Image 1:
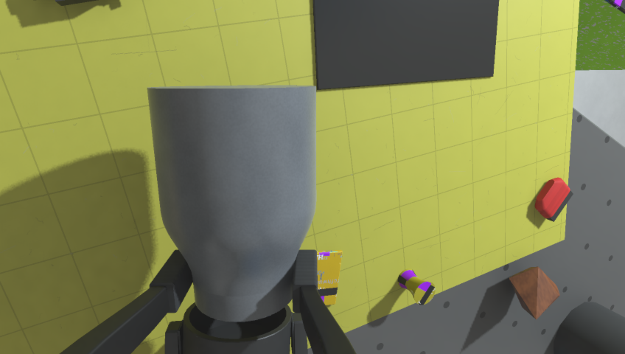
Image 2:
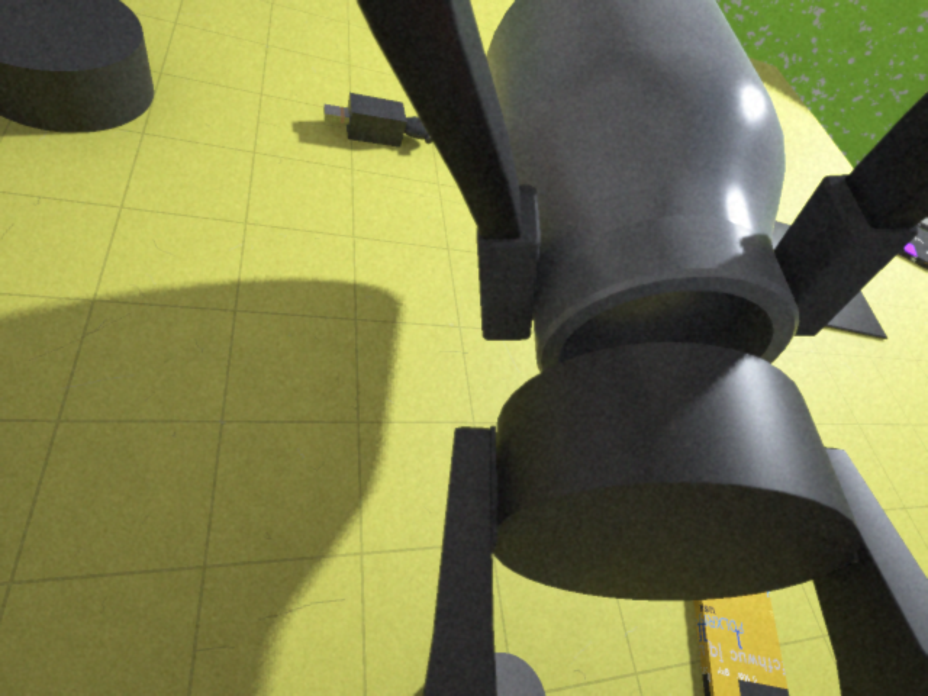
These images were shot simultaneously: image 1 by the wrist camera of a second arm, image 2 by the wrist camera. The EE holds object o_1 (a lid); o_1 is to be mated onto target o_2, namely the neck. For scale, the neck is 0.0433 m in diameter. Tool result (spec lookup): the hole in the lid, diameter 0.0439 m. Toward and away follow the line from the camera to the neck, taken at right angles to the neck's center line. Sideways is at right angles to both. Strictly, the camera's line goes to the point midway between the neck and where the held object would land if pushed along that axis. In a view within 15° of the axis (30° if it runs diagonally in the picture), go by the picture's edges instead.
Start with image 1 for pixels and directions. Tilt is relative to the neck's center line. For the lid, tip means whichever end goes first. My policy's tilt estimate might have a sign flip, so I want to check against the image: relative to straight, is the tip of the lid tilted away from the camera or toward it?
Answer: The tip is tilted away from the camera.

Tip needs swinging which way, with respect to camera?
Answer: Toward the camera.

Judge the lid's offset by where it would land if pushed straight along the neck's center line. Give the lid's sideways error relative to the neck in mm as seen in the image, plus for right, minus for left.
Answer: -3.6 mm

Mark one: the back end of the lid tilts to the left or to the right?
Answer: left

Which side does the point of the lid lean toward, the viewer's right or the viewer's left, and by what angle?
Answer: The viewer's right, 5°

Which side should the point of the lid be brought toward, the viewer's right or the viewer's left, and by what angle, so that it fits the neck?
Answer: The viewer's left, 5°

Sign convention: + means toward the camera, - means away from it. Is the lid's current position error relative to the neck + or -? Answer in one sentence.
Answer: The error is -.
